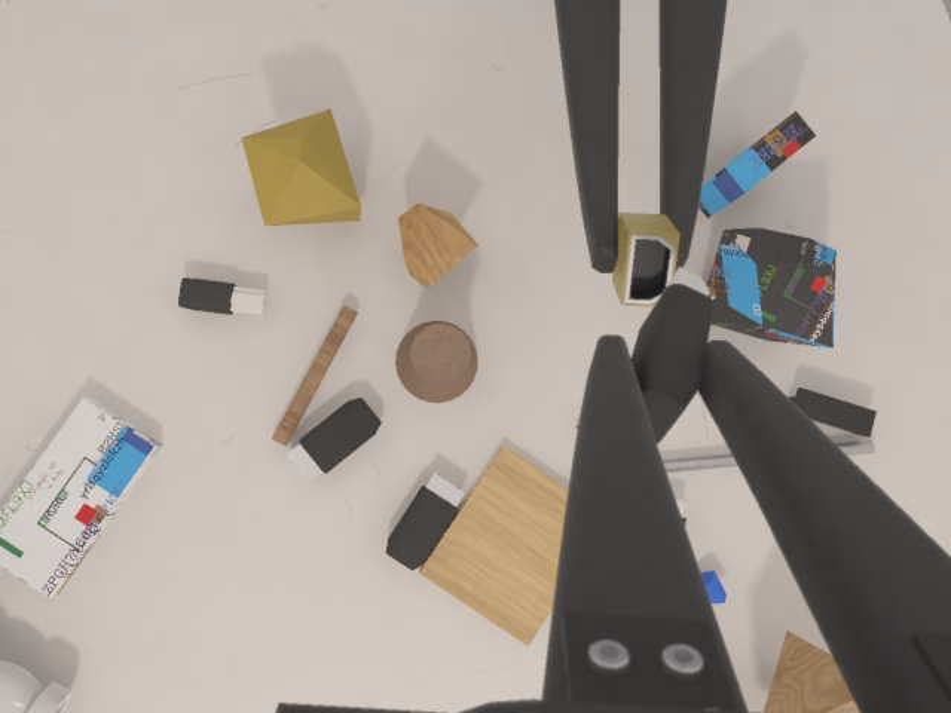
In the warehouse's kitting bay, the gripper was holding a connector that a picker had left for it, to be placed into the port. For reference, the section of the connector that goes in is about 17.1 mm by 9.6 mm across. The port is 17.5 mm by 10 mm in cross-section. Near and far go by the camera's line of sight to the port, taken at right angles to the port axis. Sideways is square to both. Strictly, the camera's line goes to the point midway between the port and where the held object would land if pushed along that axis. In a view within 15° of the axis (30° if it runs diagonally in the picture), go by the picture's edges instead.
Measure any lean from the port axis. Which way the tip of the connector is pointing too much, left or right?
It points too much to the right.

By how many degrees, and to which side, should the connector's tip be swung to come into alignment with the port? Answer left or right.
24 degrees, left

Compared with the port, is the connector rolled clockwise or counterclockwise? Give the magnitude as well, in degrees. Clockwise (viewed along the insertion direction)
clockwise, 19°

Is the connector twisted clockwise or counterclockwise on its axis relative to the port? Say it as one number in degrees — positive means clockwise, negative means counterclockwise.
19

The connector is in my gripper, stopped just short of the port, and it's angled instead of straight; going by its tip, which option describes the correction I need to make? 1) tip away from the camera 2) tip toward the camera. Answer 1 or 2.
1

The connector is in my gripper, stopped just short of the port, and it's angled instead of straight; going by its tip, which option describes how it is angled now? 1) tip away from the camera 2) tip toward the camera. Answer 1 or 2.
2
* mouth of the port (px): [650, 270]
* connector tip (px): [680, 299]
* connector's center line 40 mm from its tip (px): [654, 406]
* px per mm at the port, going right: 3.7
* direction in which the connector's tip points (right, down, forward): [0.32, -0.62, 0.72]
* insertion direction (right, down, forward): [0.04, -0.37, 0.93]
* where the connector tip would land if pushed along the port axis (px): [663, 268]
